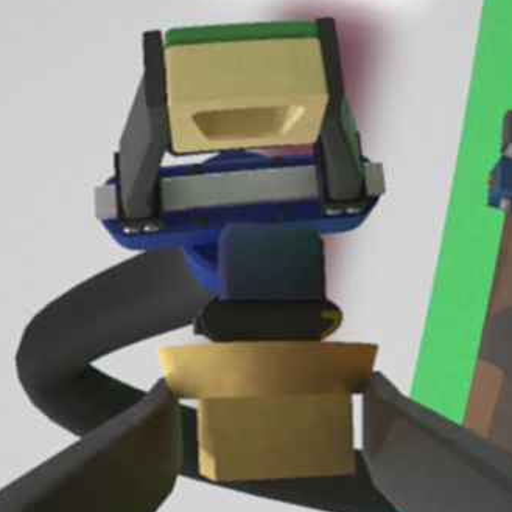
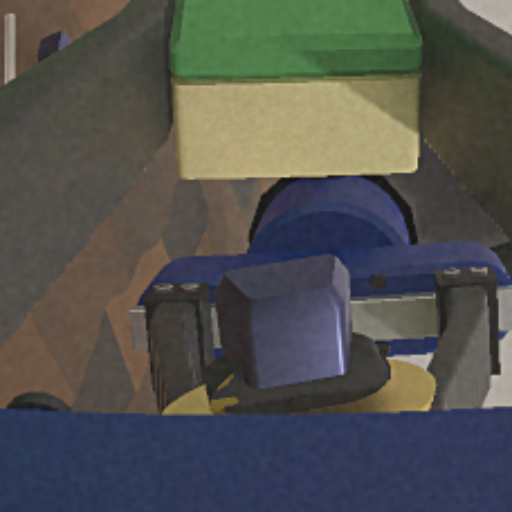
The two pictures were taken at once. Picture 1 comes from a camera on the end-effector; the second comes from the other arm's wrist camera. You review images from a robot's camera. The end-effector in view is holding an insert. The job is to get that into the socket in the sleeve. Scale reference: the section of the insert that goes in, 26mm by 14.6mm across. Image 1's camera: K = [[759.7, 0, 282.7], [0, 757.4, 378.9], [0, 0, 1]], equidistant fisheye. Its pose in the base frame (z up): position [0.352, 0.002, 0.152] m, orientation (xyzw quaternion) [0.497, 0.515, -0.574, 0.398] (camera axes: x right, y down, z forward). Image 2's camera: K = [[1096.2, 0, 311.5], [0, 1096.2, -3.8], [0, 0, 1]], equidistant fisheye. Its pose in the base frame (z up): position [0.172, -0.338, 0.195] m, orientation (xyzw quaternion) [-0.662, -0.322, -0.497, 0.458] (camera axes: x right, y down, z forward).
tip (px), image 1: [266, 229]
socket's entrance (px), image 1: [247, 123]
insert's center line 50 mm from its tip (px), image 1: [272, 431]
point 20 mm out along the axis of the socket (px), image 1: [254, 193]
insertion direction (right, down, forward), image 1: [-0.11, -0.98, 0.15]
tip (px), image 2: [285, 277]
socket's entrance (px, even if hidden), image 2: [294, 134]
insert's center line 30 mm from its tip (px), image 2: [298, 406]
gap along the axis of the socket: 0.029 m
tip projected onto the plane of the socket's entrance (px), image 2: [282, 139]
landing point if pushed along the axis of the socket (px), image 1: [254, 126]

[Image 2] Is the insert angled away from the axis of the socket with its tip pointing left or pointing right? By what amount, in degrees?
left, 4°

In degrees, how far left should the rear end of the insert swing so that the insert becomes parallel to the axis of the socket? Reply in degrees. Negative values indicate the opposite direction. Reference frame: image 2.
4

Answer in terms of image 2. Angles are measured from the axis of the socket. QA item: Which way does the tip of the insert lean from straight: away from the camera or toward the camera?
The tip leans 6° away from the camera.

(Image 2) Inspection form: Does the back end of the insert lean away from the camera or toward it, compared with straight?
The back end leans 6° toward the camera.

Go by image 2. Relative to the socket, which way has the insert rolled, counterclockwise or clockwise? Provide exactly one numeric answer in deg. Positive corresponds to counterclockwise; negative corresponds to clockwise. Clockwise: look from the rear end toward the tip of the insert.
-9

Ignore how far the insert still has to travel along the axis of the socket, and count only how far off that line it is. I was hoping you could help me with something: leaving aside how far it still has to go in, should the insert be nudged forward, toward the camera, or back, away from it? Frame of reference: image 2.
back

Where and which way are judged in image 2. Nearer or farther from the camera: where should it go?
farther

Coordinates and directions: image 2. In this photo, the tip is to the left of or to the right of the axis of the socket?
left

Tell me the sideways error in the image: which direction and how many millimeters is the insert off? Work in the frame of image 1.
Right, 2 mm
